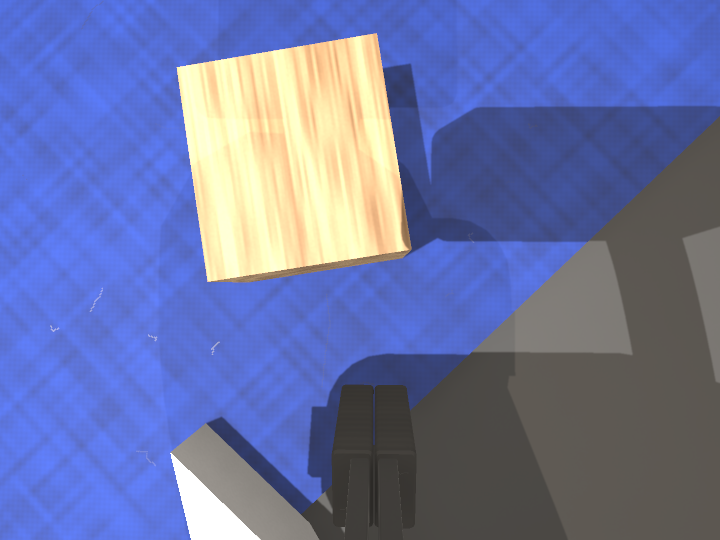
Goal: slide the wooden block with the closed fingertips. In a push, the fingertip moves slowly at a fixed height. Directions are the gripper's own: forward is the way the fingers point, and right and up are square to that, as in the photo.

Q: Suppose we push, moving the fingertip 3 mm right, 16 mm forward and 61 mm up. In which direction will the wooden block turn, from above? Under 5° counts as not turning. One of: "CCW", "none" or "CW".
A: CCW

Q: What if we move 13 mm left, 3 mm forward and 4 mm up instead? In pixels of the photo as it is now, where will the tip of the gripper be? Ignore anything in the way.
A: (328, 394)

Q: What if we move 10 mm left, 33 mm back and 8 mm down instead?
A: (325, 537)

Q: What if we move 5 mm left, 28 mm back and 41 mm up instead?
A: (345, 298)
